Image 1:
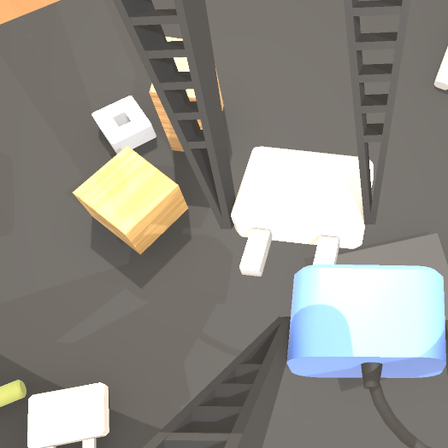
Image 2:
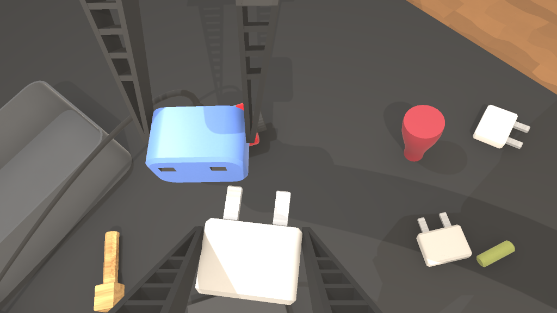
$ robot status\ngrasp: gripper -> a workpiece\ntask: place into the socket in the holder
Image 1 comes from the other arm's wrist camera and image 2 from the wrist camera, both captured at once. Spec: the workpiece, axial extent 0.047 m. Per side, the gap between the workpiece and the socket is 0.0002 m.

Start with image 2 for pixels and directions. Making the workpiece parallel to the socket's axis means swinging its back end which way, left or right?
Right
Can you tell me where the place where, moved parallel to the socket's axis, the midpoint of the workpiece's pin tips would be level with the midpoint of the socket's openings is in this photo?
(259, 180)
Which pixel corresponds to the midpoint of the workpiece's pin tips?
(259, 189)
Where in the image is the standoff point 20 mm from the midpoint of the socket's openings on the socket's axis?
(188, 215)
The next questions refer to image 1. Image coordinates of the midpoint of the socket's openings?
(373, 274)
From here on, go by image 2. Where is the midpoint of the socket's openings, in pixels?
(192, 169)
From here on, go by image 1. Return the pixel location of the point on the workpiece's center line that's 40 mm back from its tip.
(311, 175)
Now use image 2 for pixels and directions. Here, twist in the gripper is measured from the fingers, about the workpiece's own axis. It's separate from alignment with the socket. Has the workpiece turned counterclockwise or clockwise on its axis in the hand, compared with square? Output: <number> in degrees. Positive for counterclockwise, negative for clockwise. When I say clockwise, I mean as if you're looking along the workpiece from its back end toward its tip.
5
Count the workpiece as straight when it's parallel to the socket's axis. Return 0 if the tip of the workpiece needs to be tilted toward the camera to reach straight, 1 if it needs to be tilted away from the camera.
1
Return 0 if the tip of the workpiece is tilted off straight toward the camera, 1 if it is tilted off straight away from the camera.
0
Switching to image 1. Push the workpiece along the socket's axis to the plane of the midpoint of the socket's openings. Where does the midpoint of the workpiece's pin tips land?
(284, 290)
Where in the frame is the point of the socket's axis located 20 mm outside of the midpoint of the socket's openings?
(375, 211)
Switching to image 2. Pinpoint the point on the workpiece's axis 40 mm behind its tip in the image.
(247, 281)
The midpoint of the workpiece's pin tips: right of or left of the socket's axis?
Right
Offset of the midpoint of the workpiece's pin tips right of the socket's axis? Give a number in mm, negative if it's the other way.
29.5
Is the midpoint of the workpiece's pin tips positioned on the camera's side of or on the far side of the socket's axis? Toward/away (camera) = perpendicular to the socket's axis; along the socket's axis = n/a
Far side
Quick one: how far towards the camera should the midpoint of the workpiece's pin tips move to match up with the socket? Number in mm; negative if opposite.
9.3
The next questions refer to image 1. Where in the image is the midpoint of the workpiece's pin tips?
(285, 277)
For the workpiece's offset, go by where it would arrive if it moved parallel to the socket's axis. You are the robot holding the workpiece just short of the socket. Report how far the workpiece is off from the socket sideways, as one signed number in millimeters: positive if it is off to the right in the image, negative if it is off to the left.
-25.7 mm
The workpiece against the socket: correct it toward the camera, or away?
toward the camera
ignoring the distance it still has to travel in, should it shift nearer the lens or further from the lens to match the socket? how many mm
nearer the lens, 17.1 mm
